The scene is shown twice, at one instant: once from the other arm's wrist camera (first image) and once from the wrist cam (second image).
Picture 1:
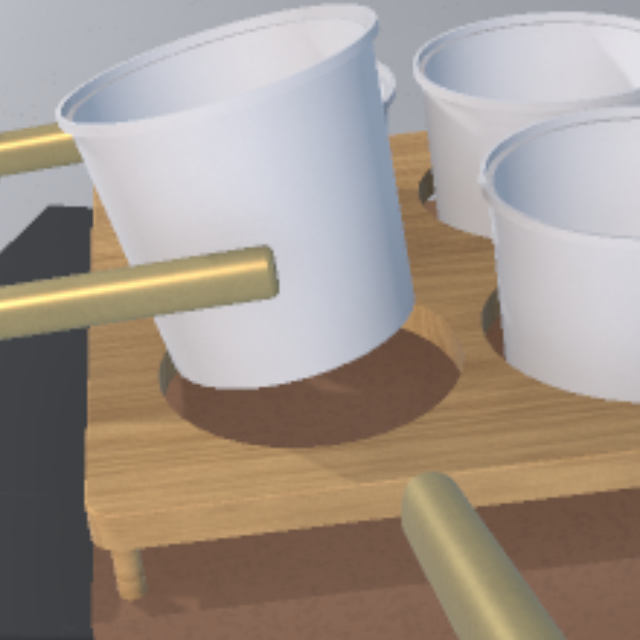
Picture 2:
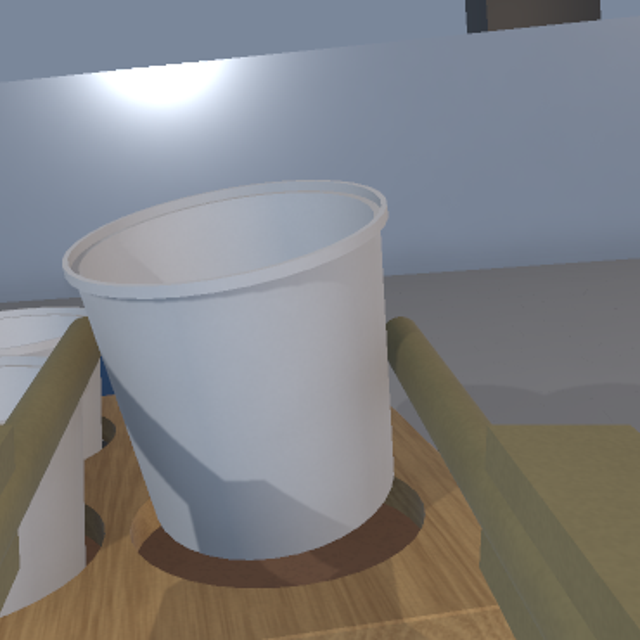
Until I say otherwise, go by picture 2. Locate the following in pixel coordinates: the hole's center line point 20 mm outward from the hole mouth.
(267, 414)
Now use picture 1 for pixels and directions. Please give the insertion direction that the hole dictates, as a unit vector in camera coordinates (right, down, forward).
[0.12, 0.86, 0.49]
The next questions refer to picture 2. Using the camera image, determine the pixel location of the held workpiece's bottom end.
(272, 479)
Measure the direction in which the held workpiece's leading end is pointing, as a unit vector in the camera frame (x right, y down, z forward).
[0.18, 0.95, 0.26]
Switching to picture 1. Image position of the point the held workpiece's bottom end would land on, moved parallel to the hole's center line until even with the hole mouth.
(295, 360)
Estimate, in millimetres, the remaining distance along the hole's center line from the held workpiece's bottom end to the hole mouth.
7.8 mm
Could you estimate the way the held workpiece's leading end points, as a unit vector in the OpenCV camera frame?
[0.30, 0.88, 0.37]
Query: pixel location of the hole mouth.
(308, 359)
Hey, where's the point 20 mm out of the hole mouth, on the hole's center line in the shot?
(300, 268)
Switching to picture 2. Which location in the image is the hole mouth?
(275, 511)
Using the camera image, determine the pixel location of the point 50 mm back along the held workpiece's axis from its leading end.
(226, 240)
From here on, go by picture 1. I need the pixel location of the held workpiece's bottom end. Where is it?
(292, 325)
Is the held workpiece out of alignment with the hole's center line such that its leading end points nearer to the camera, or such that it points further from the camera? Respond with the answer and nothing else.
nearer
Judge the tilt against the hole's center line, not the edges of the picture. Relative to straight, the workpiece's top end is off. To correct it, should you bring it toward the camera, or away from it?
toward
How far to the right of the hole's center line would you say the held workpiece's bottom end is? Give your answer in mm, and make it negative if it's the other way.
-2.6
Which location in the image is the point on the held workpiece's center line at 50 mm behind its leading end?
(217, 77)
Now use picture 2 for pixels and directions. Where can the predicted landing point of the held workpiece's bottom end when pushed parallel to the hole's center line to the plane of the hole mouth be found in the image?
(276, 517)
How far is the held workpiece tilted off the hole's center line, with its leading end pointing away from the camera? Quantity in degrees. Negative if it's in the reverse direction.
10.7
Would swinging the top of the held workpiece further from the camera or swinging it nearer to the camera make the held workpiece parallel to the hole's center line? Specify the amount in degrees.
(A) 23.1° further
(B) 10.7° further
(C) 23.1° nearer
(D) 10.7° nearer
B
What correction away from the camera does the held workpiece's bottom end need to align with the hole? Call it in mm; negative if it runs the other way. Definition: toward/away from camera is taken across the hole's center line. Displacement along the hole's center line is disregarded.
2.6
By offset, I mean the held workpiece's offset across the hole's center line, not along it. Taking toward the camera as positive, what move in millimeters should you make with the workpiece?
-2.6 mm
